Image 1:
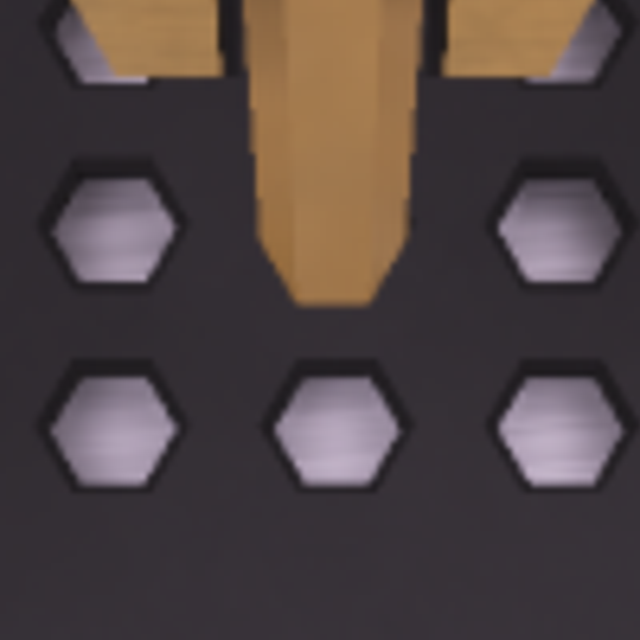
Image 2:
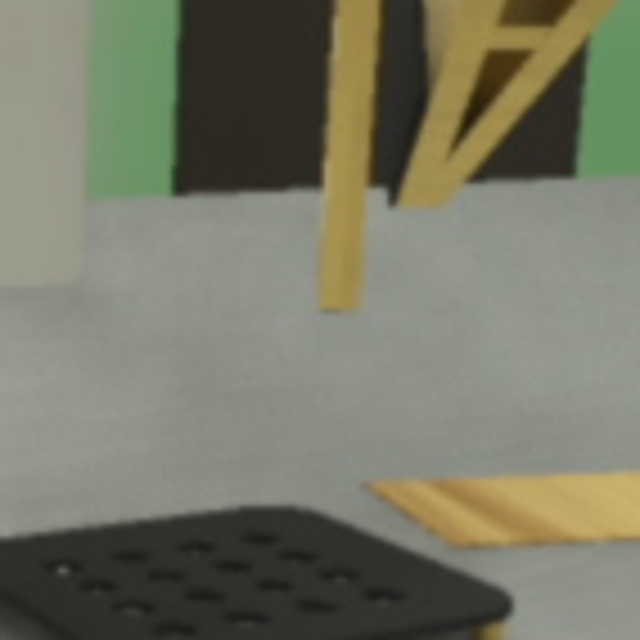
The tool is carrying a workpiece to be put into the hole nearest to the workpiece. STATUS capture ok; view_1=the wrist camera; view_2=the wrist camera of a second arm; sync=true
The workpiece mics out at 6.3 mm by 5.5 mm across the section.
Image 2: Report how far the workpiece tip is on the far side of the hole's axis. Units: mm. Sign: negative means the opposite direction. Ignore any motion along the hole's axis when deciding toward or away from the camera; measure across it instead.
-0.1
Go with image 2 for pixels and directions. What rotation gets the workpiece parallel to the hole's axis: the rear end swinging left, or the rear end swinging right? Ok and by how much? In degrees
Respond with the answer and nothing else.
0 degrees
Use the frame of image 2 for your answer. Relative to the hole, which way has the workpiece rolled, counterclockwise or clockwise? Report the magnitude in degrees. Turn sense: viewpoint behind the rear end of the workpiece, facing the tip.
0 degrees
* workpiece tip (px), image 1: (332, 243)
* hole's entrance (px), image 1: (337, 425)
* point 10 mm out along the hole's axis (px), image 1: (335, 389)
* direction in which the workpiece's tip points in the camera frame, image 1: [0.00, 0.07, 1.00]
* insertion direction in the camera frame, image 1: [0.01, 0.07, 1.00]
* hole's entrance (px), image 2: (316, 604)
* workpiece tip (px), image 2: (336, 309)
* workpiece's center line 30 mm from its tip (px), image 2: (351, 89)
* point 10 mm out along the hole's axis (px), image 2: (320, 539)
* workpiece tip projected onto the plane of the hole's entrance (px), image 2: (318, 604)
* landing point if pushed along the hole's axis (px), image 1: (338, 429)
